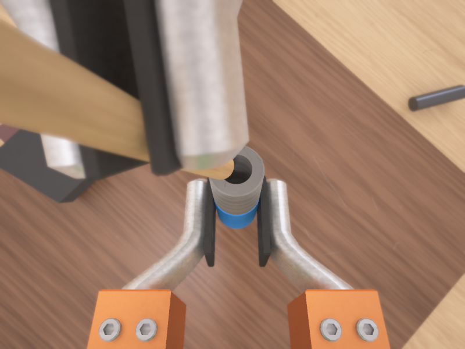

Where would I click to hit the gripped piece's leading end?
(220, 165)
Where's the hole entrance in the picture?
(236, 169)
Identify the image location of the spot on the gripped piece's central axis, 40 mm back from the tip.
(103, 117)
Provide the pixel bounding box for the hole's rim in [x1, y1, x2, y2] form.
[220, 154, 252, 184]
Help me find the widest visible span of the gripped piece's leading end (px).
28 px
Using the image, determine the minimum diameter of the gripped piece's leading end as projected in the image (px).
26 px
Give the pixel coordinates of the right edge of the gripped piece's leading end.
(234, 164)
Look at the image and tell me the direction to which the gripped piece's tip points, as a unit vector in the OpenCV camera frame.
[0.26, 0.10, 0.96]
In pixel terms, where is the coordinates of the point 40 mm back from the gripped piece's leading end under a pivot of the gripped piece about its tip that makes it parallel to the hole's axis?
(200, 10)
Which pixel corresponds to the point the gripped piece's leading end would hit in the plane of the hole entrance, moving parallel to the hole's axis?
(221, 173)
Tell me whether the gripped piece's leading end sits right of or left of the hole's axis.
left
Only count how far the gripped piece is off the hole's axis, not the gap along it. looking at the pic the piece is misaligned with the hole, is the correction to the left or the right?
to the right
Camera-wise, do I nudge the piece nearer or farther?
farther
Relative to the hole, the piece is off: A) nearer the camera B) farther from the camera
A
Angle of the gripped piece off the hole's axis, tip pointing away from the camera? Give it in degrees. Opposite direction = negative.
+16.0
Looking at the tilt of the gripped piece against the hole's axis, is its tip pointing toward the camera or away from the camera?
away
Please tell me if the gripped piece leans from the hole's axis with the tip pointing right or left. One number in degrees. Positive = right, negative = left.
+15.1
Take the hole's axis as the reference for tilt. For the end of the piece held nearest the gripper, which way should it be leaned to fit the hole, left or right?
right
